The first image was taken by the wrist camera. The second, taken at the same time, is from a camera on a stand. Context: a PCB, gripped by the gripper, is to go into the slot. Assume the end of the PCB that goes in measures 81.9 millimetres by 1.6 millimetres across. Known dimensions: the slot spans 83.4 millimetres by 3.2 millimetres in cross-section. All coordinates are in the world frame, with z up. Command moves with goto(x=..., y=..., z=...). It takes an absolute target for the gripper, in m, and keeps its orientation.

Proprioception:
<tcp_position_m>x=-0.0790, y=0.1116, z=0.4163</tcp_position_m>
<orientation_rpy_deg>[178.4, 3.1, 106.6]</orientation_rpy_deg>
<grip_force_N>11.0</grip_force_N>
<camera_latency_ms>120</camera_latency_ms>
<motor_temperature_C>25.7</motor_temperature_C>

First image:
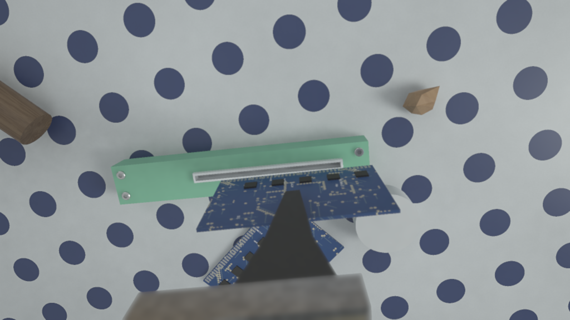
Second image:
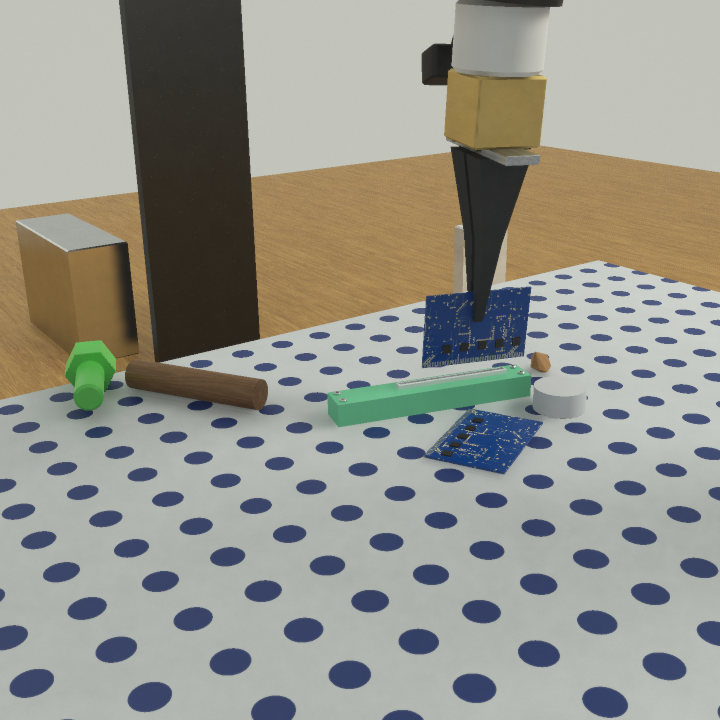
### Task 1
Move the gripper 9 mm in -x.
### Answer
goto(x=-0.0880, y=0.1116, z=0.4163)
